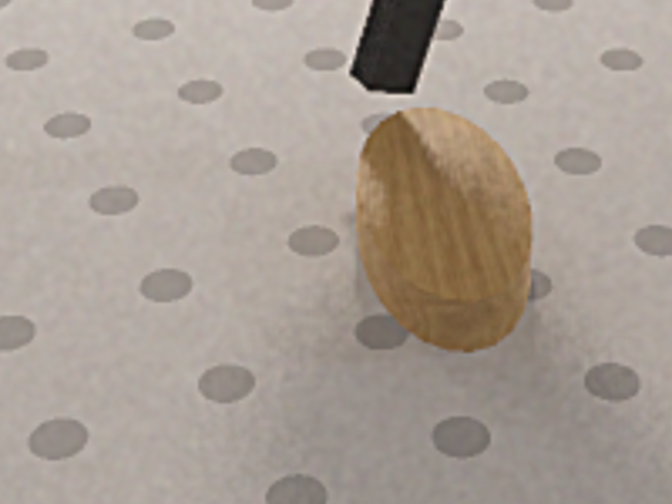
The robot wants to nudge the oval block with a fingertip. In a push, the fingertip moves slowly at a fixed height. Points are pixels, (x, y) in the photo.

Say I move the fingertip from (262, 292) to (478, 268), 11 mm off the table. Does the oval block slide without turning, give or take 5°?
No
